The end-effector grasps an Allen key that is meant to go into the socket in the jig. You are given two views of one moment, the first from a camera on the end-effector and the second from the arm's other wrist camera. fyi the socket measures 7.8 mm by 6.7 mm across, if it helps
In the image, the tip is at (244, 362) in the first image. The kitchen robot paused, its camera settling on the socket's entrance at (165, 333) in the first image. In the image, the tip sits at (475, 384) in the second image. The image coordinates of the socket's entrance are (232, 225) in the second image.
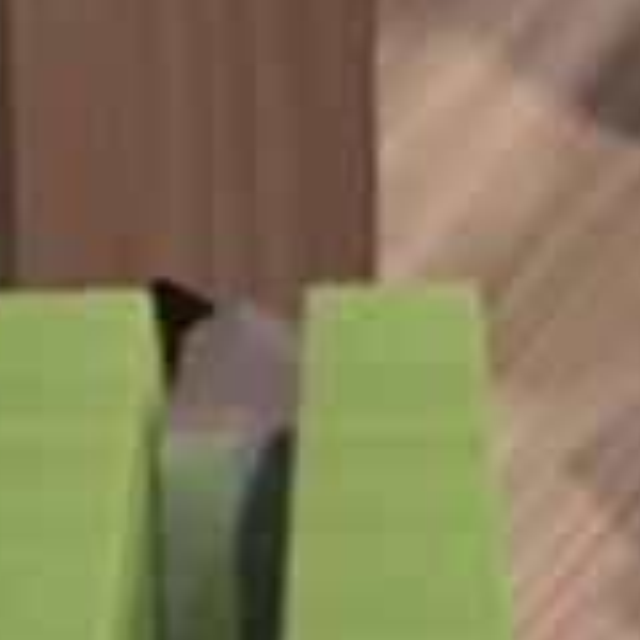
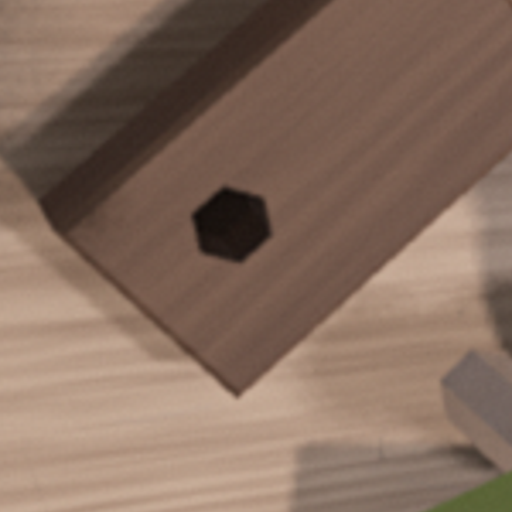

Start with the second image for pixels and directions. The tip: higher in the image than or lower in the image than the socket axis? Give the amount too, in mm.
3.8 mm lower

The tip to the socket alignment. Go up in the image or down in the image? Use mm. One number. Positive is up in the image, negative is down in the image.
+3.8

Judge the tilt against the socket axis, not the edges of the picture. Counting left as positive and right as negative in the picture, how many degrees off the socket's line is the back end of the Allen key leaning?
-5°

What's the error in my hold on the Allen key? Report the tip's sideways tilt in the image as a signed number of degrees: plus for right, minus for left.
-5°
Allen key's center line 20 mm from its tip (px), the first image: (239, 432)
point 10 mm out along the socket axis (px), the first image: (145, 367)
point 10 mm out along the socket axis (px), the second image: (259, 259)
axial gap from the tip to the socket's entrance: 36.6 mm
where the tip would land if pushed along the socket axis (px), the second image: (346, 245)
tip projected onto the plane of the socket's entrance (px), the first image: (299, 240)
